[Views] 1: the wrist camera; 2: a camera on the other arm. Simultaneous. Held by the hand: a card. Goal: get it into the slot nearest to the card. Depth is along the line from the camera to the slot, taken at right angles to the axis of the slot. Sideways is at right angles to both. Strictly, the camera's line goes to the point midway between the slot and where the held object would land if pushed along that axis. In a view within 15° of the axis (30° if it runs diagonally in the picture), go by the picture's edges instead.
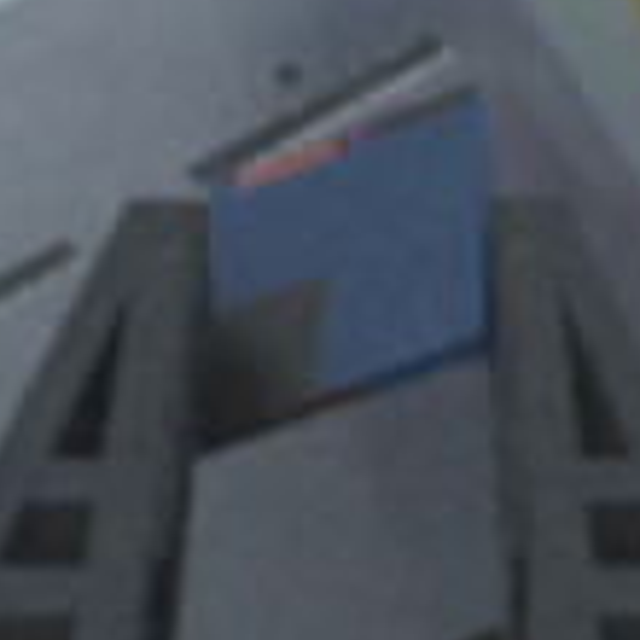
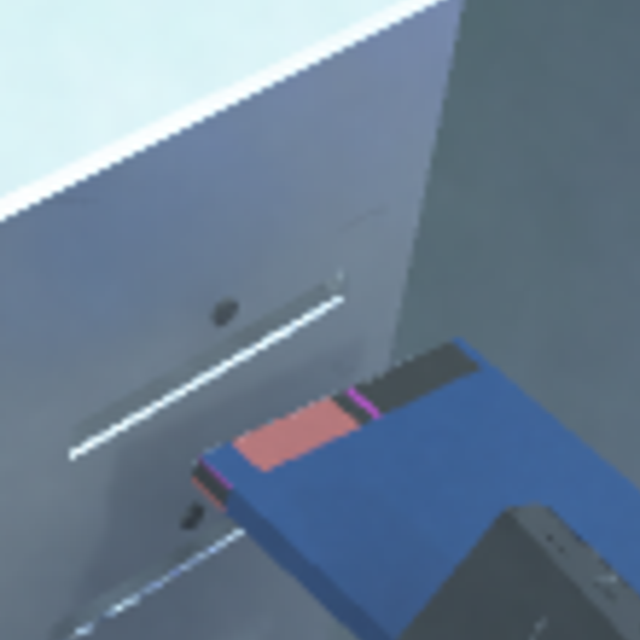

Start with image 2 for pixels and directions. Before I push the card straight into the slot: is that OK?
No. Swing the card's back end 4 deg up in the image, pivoting on its leading end. Roll it 7 deg counterclockwise, as seen from its back end. Move the card 2 mm down in the image and 3 mm closer to the camera. Then slide it straight in.
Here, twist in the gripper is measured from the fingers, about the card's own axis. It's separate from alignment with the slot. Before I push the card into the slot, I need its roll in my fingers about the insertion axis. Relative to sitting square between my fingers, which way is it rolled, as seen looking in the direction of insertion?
Counterclockwise
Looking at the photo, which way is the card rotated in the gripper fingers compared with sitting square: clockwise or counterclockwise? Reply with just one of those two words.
counterclockwise
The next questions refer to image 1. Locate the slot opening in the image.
(315, 113)
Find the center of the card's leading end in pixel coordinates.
(350, 140)
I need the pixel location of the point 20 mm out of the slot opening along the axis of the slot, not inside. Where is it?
(296, 238)
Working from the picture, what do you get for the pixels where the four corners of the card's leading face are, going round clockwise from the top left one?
(210, 182), (482, 74), (494, 96), (222, 203)
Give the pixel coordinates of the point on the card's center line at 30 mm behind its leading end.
(324, 383)
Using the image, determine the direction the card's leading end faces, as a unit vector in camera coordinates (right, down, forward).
[0.04, -0.39, 0.92]
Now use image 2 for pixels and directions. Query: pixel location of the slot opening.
(214, 360)
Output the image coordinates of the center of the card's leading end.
(330, 404)
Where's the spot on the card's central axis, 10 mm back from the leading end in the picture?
(439, 502)
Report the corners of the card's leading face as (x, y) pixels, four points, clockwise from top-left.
(197, 454), (458, 335), (448, 359), (189, 479)
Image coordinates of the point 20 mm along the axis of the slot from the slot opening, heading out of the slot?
(446, 537)
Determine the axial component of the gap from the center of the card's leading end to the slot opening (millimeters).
7 mm
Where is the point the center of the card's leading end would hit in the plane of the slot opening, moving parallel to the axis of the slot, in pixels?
(251, 345)
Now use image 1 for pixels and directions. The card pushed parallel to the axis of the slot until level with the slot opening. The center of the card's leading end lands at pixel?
(355, 99)
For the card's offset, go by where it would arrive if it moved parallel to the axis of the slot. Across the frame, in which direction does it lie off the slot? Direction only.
right
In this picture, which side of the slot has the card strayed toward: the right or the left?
It has strayed toward the right.
